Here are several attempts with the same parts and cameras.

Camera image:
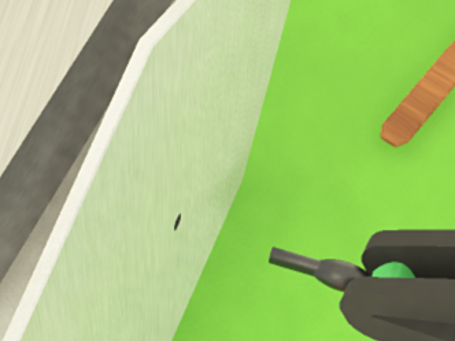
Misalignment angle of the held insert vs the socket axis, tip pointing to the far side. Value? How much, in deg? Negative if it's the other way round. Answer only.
-2
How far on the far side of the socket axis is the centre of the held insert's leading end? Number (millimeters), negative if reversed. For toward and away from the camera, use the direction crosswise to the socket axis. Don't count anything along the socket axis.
-0.5
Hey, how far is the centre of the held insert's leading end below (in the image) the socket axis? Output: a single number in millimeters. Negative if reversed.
-1.6

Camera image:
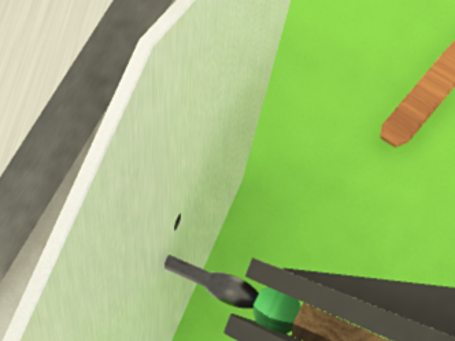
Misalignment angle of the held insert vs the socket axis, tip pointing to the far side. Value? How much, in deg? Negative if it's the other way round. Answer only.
0
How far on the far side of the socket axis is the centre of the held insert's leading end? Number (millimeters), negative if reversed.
5.6
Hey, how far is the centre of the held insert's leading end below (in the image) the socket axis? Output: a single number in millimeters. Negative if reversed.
9.5

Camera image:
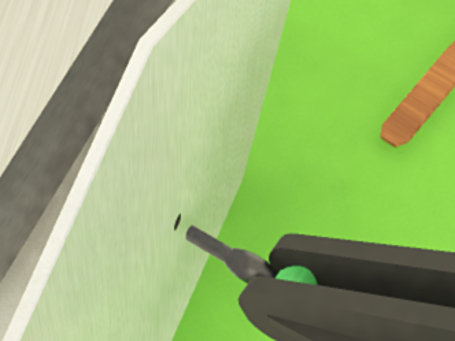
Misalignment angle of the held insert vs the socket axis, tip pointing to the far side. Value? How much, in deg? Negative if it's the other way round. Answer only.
4
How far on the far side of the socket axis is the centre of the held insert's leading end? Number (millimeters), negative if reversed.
-0.6
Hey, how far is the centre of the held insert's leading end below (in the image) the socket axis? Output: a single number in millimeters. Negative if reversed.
1.1

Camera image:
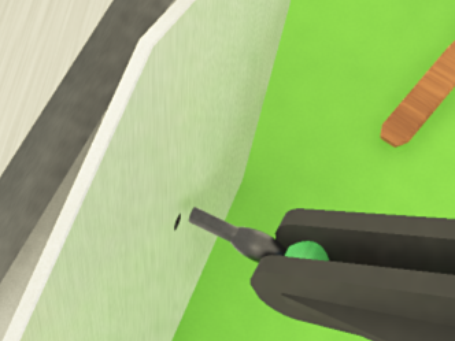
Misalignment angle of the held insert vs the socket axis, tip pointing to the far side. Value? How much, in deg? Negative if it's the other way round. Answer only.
-2
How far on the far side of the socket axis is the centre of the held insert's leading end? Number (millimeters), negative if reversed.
-7.4
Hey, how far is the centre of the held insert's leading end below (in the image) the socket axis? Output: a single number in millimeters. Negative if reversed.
-3.0

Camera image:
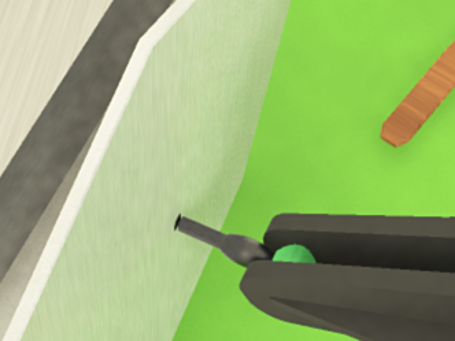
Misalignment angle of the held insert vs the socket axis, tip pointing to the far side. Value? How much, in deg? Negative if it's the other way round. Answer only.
0
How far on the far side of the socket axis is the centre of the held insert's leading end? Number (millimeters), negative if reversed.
0.0
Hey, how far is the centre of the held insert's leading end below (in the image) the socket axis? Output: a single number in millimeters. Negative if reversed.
0.0

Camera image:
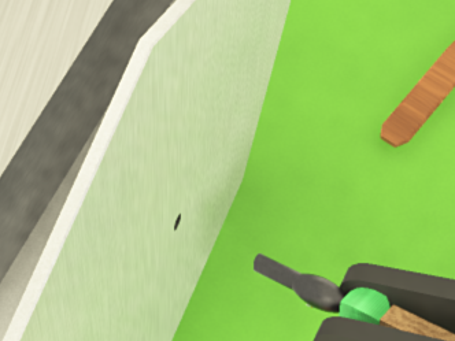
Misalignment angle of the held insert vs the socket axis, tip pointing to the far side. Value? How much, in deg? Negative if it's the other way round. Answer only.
16
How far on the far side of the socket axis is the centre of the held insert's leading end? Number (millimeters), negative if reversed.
-0.6
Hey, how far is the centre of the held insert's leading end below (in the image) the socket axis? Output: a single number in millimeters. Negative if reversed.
1.1

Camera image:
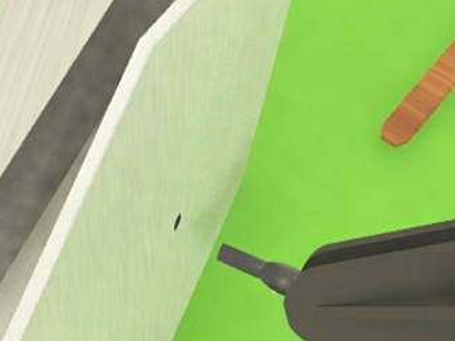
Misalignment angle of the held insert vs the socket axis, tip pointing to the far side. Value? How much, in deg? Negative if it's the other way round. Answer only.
0
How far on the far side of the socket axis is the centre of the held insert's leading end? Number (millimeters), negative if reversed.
5.4
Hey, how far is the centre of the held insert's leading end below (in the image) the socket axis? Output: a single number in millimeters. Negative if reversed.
2.4

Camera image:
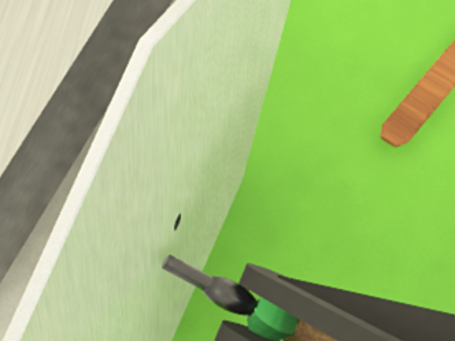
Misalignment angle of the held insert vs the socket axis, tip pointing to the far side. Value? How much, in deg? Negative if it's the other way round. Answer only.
-20
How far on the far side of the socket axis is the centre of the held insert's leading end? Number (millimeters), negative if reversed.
-5.7
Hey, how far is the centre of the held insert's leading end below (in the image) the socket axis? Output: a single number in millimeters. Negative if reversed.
9.4
